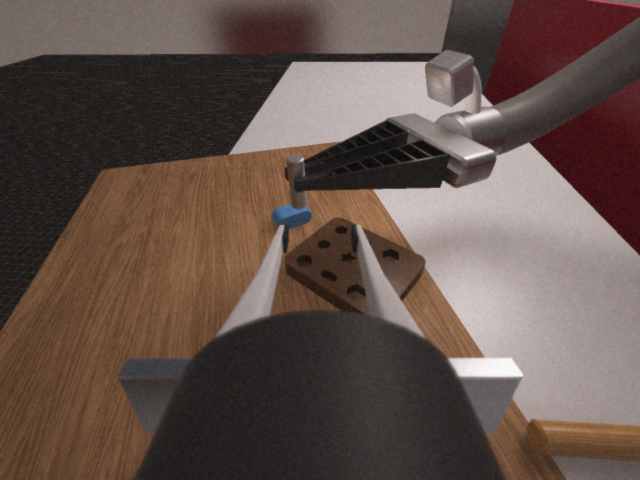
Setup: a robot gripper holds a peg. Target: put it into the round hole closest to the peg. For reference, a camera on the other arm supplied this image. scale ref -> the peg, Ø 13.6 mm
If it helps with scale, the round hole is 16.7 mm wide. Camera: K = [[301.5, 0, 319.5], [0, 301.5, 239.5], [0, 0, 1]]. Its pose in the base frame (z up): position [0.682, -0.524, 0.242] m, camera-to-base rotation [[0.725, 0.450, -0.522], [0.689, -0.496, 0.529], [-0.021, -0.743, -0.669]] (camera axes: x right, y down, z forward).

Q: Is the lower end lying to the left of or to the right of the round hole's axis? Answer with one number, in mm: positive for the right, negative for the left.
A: -0.8

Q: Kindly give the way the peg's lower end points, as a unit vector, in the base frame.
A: [0.00, 0.00, -1.00]

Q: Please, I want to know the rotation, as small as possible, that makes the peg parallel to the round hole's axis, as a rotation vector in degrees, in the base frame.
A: [0, 0, 0]

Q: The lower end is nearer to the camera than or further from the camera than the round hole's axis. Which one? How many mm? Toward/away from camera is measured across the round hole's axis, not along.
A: nearer, 0.8 mm

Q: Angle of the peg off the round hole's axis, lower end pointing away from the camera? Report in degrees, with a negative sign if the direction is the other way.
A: 0

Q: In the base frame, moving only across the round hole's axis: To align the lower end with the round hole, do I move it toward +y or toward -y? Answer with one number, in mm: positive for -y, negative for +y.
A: -1.1

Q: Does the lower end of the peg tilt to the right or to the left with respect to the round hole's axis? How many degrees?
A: 0°

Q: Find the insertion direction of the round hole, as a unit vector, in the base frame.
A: [0.00, 0.00, -1.00]

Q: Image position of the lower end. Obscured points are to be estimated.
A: [299, 205]

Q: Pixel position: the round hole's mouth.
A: [304, 260]

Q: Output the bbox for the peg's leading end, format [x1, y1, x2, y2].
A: [292, 201, 305, 209]

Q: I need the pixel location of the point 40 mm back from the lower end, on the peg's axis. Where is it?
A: [295, 163]

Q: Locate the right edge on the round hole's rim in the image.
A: [312, 259]

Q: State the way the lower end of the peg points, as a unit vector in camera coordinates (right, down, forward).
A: [0.02, 0.74, 0.67]

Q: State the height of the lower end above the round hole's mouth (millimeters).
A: 69.9 mm

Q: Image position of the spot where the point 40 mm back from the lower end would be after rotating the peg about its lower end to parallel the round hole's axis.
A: [295, 163]
